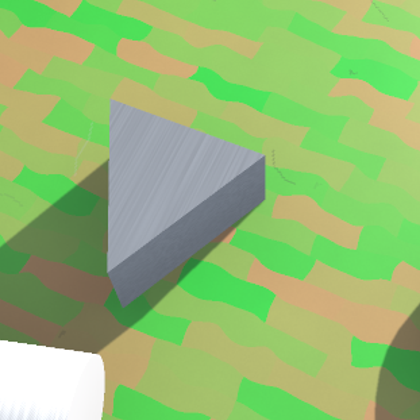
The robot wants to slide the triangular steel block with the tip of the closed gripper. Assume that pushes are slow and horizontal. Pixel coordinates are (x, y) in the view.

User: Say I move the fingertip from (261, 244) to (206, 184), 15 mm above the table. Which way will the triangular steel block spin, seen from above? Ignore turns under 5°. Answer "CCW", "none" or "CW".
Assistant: CCW
